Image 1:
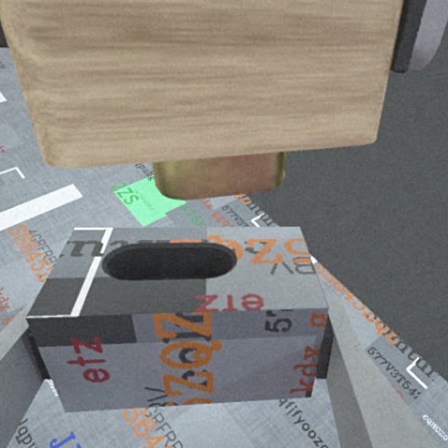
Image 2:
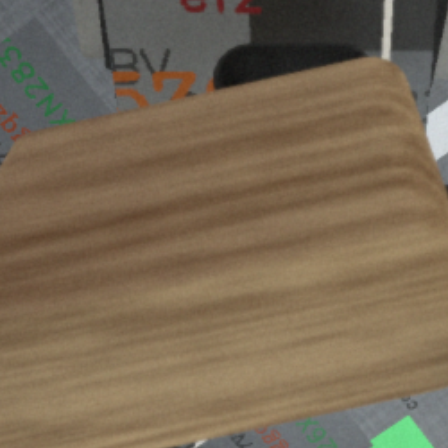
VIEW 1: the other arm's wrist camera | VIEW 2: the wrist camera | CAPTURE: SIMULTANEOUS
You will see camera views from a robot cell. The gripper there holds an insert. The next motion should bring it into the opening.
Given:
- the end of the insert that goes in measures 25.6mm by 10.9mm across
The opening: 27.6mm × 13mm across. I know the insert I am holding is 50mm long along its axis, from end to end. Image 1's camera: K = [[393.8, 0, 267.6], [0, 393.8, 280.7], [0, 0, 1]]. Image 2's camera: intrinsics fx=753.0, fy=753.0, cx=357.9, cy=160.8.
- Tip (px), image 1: (221, 185)
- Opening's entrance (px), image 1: (171, 259)
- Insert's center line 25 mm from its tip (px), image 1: (216, 37)
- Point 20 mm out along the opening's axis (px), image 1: (161, 173)
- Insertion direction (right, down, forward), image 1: [-0.06, 0.80, 0.60]
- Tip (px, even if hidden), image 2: (223, 127)
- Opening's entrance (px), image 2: (296, 81)
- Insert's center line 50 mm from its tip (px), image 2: (195, 366)
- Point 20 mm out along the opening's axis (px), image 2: (296, 135)
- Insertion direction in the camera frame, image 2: [-0.08, -0.51, 0.86]
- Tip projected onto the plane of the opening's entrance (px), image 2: (231, 80)
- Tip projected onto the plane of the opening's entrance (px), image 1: (223, 259)

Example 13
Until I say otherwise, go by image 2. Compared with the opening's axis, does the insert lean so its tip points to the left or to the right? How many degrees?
Left, 1.1°

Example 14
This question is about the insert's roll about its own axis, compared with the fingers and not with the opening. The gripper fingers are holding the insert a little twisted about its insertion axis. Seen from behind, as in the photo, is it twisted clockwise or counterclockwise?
Counterclockwise

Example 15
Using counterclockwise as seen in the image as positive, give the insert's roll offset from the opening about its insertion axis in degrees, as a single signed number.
13.0

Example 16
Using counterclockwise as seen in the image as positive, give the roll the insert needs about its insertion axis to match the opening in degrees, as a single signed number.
-13.0

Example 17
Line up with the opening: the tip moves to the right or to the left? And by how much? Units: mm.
Right, 11.4 mm
